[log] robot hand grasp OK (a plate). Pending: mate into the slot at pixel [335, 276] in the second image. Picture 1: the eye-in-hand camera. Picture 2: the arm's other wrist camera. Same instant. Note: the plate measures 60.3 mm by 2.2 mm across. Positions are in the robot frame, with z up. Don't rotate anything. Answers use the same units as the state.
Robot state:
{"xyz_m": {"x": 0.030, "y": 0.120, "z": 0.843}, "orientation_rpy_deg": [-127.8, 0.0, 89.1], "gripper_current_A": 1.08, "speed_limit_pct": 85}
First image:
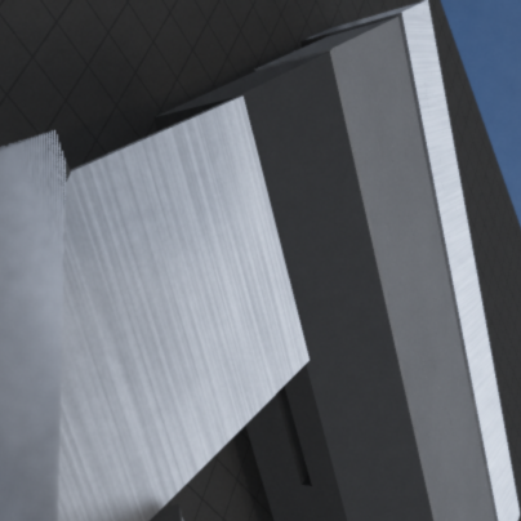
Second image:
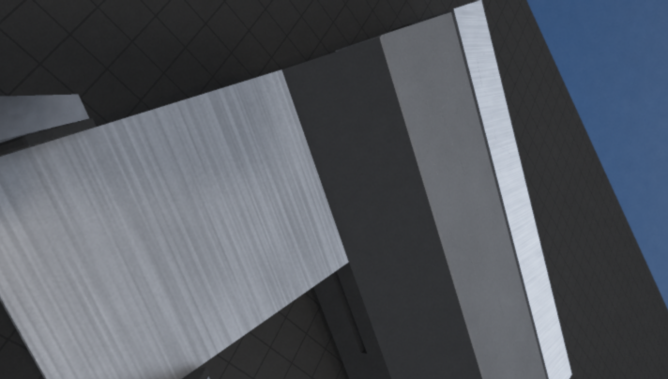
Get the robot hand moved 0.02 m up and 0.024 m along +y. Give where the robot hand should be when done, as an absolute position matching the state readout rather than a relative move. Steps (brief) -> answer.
Now at {"x": 0.030, "y": 0.120, "z": 0.843}
Move by {"x": 0.000, "y": 0.024, "z": 0.020}
x: 0.030 + 0.000 = 0.030
y: 0.120 + 0.024 = 0.144
z: 0.843 + 0.020 = 0.863
Answer: {"x": 0.030, "y": 0.144, "z": 0.863}

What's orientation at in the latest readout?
[-127.8, 0.0, 89.1]
